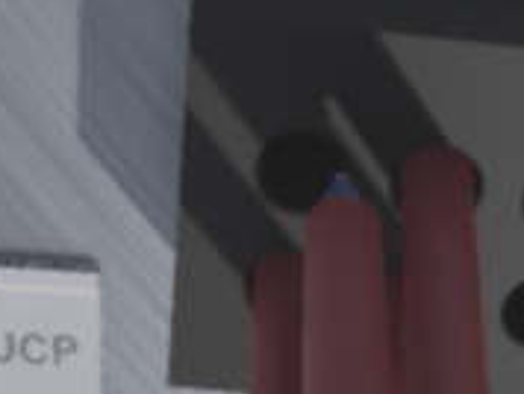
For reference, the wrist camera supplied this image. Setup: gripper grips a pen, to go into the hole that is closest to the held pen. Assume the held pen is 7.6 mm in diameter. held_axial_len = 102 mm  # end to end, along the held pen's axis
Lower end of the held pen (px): (341, 176)
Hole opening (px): (301, 173)
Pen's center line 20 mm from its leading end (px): (343, 266)
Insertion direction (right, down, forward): [0.00, -0.67, 0.74]
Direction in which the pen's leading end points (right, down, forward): [-0.02, -0.61, 0.79]
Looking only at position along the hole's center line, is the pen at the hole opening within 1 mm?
Yes
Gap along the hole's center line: 0.2 mm
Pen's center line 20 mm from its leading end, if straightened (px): (340, 280)
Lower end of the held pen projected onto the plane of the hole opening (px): (341, 175)
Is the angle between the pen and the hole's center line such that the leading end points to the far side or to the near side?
Far side
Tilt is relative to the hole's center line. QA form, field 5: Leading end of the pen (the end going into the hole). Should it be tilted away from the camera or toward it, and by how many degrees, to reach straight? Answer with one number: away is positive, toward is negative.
-4°
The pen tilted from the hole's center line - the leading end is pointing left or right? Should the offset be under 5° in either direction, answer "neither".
neither
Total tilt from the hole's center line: 5°
